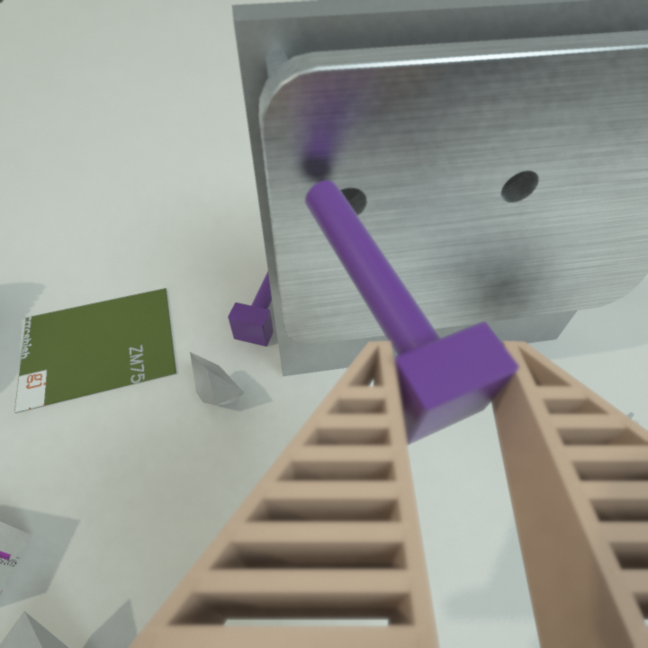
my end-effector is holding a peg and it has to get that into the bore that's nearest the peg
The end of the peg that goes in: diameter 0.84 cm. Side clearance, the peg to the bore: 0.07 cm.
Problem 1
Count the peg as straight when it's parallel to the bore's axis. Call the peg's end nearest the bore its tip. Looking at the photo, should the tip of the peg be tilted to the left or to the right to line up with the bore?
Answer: To the right.
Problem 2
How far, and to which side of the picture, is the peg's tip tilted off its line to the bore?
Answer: 14° to the left
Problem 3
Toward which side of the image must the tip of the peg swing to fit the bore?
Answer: Right
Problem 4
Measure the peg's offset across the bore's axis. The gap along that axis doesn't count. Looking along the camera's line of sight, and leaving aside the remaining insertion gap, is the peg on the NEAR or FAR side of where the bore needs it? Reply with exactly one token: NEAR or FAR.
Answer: NEAR
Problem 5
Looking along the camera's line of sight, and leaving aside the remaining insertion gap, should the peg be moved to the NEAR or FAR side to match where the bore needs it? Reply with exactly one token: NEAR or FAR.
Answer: FAR
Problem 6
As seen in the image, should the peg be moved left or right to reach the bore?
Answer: Right
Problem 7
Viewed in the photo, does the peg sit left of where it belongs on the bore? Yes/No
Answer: Yes
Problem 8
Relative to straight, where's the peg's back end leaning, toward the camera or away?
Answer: It's leaning away from the camera.
